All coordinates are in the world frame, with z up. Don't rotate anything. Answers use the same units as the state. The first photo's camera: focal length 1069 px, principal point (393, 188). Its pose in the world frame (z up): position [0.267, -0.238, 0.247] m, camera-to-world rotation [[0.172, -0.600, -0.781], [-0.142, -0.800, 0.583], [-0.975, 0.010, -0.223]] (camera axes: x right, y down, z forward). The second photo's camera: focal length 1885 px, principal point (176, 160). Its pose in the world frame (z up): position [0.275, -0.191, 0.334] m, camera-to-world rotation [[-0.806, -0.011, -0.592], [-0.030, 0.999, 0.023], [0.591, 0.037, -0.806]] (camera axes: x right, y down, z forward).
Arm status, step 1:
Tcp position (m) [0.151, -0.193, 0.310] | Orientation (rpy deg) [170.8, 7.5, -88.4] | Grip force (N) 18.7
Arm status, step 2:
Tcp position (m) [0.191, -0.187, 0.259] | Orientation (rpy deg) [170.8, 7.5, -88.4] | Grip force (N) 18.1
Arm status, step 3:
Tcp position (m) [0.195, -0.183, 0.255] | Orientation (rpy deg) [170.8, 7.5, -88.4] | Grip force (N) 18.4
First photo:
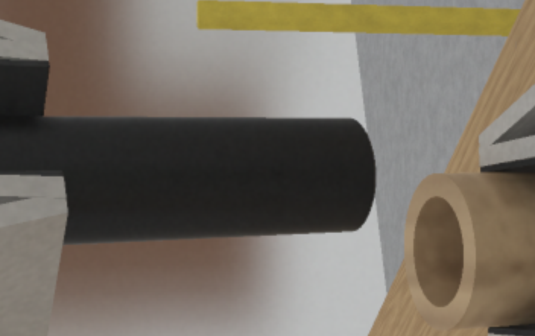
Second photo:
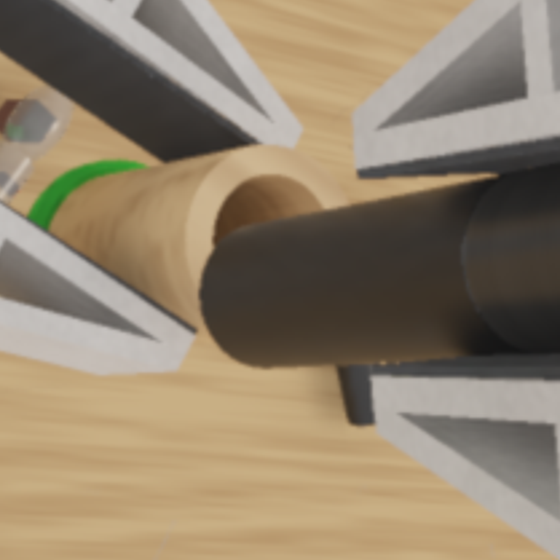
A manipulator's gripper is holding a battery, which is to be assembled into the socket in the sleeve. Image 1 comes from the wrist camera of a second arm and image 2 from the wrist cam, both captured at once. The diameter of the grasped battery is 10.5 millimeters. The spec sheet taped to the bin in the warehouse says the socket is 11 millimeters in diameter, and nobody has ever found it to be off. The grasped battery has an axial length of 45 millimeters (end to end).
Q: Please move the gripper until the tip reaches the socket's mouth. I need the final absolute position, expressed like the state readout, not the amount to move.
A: [0.186, -0.186, 0.246]
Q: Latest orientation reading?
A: [170.8, 7.5, -88.4]
